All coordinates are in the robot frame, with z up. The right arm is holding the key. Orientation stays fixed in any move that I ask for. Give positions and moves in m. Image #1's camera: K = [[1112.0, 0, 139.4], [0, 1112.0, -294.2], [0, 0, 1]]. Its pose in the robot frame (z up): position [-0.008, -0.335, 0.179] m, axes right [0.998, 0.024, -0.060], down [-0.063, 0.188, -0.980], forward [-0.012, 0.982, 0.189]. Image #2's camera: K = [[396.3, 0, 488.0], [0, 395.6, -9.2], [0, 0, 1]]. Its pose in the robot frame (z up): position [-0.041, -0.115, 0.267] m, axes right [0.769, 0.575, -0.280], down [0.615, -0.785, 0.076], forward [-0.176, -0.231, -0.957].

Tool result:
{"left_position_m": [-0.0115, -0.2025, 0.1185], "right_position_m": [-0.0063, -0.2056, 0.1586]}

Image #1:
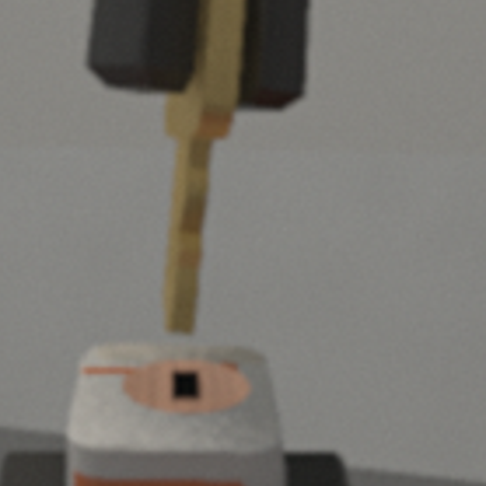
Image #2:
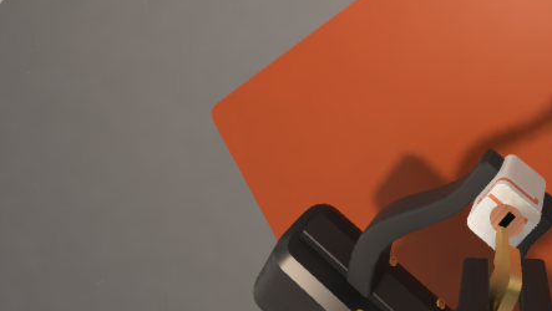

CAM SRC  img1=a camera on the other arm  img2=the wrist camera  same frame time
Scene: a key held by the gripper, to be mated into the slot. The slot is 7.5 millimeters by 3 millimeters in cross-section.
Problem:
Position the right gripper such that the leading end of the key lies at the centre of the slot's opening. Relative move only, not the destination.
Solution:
[0.0003, 0.0013, -0.0054]
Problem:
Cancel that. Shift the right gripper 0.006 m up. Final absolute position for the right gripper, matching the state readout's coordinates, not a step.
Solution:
[-0.0063, -0.2056, 0.1646]
